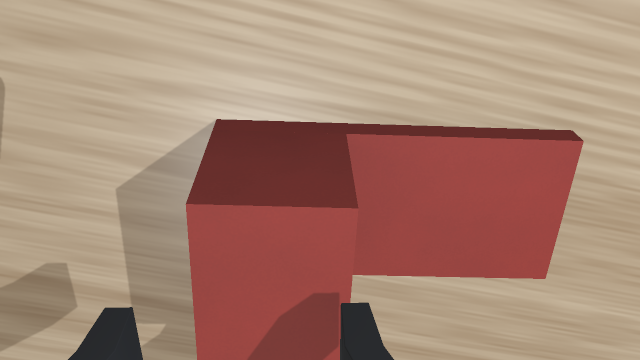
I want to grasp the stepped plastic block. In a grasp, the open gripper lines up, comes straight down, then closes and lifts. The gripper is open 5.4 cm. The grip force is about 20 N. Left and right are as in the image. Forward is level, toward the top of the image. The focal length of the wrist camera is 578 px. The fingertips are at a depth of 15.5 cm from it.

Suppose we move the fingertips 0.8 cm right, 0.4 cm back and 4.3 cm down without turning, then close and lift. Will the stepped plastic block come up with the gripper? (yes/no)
yes

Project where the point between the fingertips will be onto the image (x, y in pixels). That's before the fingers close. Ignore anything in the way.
(276, 254)

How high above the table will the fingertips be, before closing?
2.8 cm
